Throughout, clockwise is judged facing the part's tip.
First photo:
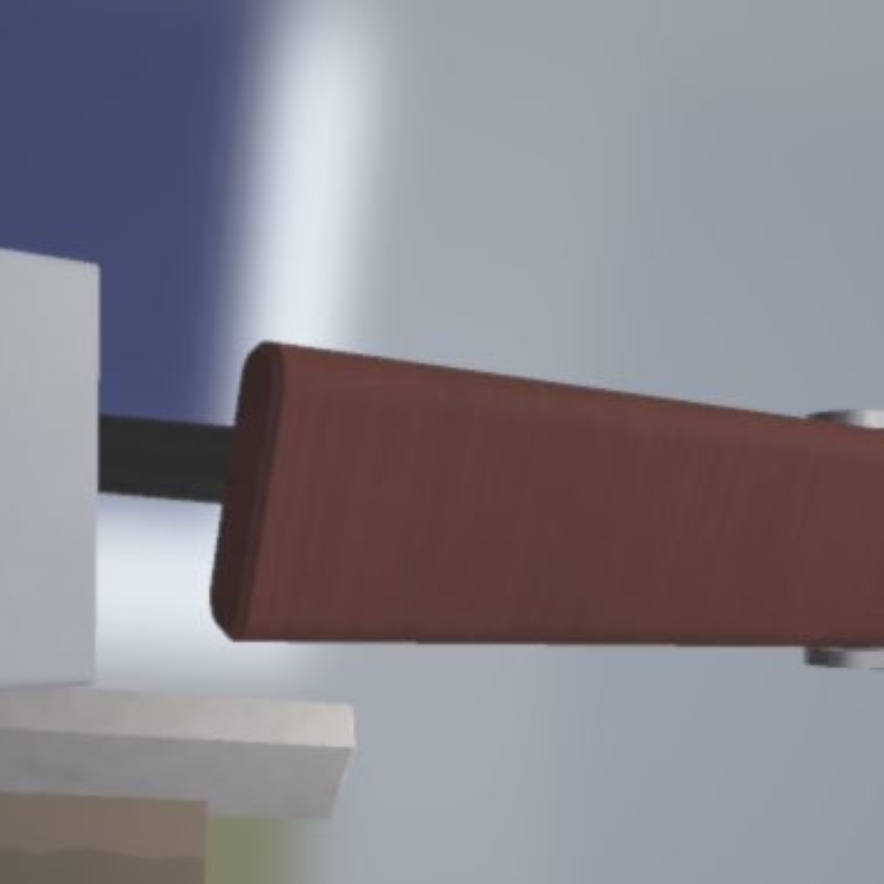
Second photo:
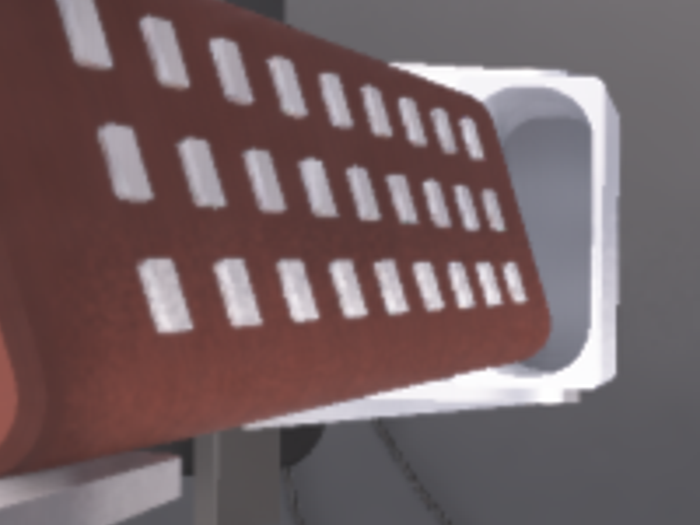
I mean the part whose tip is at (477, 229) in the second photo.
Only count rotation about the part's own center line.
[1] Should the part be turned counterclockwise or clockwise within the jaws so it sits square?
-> counterclockwise
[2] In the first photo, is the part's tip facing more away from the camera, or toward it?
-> toward
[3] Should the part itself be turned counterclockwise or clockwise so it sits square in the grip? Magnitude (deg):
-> counterclockwise, 17 deg
